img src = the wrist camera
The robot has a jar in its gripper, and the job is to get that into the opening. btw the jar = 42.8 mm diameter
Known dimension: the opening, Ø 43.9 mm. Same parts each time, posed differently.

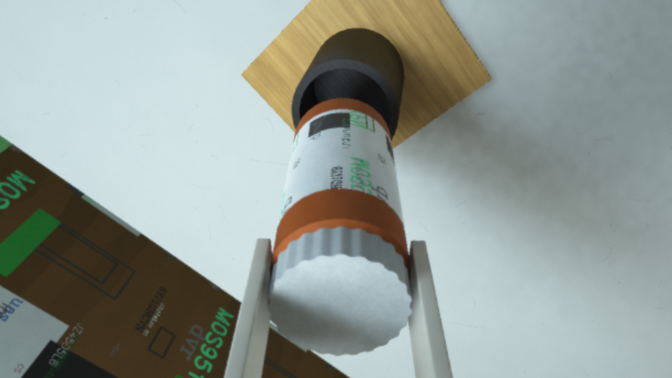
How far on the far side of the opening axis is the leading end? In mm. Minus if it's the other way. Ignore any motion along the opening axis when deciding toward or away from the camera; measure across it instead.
1
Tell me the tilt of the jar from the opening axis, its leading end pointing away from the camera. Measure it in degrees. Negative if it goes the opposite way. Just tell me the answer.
3

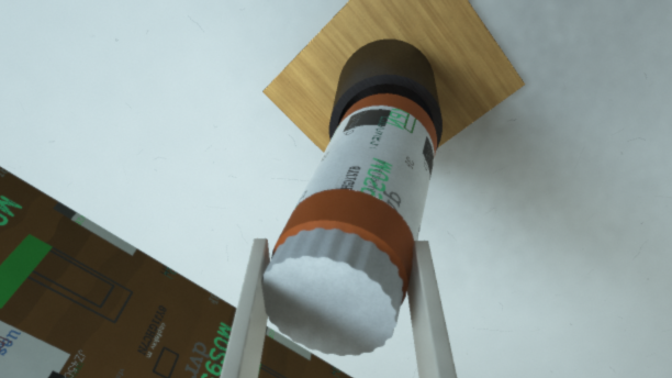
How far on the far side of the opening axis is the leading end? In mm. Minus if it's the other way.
-3
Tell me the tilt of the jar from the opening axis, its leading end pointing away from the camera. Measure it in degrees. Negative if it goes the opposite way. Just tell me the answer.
-1

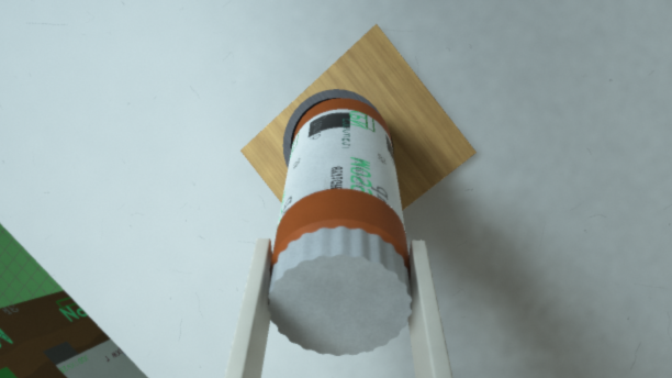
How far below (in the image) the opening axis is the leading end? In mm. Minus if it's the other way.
1
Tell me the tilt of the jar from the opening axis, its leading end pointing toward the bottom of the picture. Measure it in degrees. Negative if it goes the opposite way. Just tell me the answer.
-31

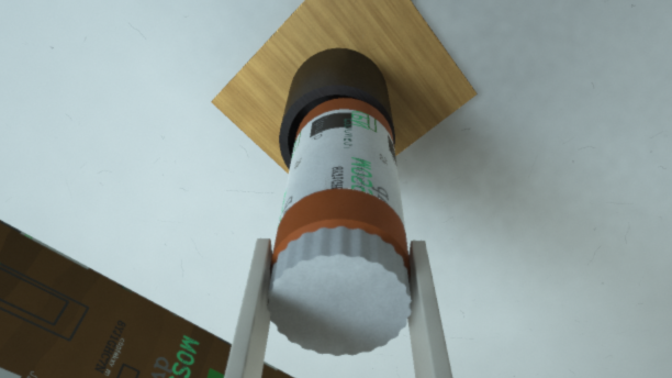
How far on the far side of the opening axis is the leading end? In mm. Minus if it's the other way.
0
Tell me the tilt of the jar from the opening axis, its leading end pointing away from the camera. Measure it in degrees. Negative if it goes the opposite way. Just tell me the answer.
0

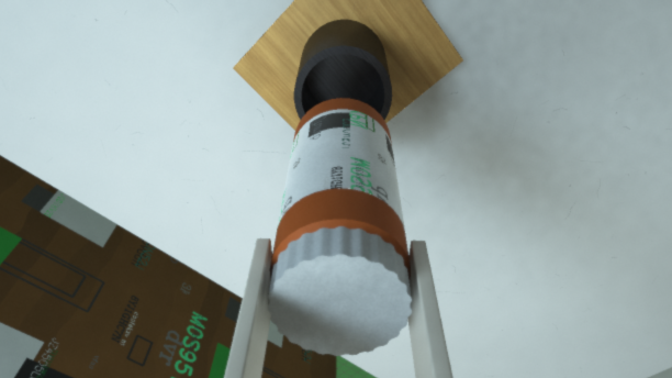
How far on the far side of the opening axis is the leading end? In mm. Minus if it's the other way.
0
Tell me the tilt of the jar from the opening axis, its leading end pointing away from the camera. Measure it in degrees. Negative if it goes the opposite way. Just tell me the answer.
0

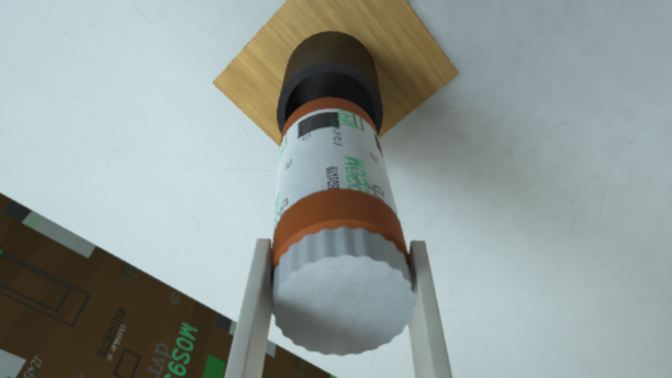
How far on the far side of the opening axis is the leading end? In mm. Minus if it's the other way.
0
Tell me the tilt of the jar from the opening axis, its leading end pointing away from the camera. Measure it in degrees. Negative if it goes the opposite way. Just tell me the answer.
0

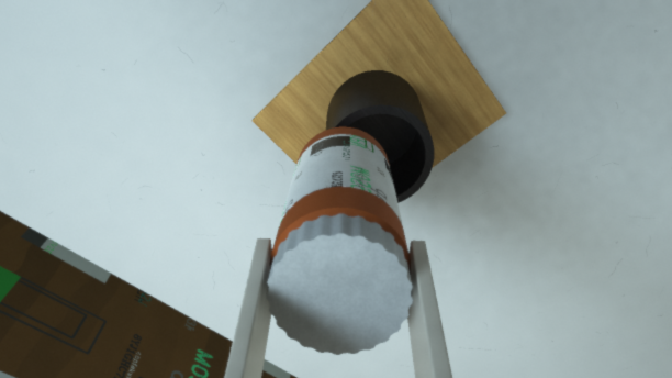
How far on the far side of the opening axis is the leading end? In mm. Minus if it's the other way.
1
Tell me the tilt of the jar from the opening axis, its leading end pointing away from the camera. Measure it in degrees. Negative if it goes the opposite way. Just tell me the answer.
8
